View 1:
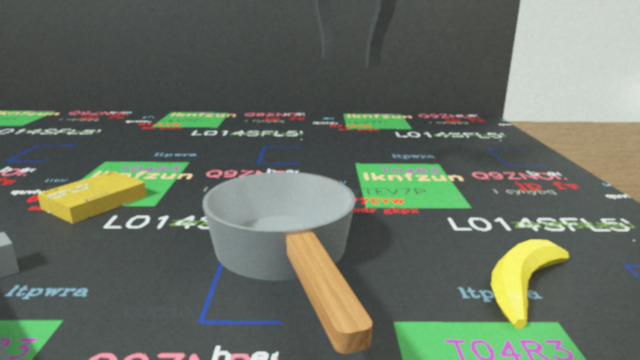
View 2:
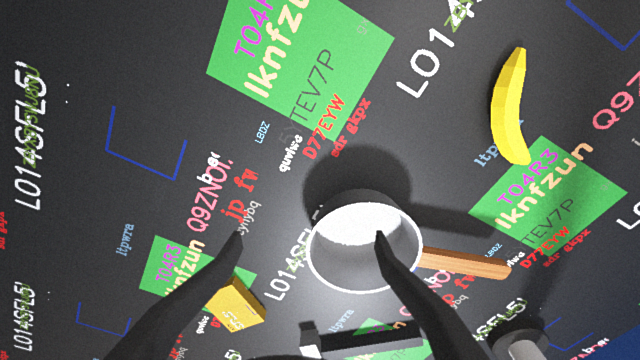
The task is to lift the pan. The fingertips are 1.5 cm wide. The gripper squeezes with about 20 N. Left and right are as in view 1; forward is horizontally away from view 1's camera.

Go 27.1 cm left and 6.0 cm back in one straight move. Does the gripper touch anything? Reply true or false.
false
